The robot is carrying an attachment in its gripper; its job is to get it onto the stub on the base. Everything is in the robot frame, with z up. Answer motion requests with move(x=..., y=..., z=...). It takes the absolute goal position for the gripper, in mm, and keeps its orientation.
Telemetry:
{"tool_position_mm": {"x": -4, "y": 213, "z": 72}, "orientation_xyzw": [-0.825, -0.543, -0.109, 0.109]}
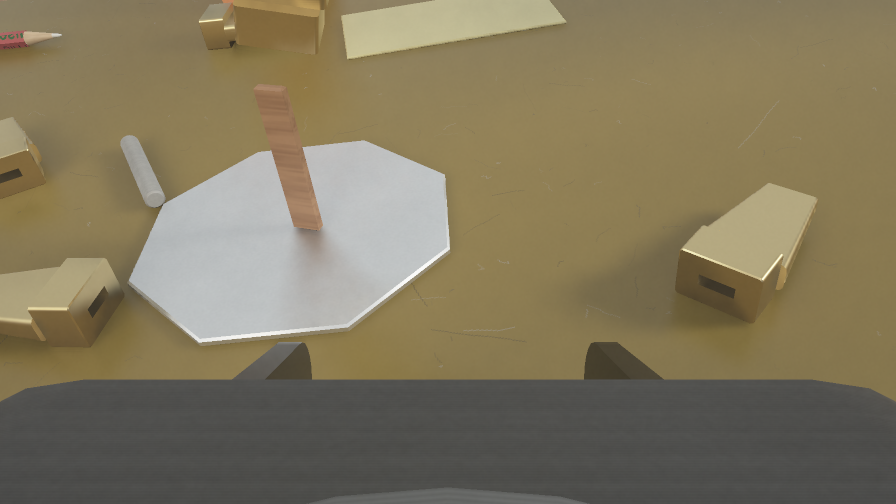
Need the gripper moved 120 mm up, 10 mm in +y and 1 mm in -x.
move(x=-5, y=223, z=192)
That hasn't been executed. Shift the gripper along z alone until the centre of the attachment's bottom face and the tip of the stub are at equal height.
move(x=-4, y=213, z=63)
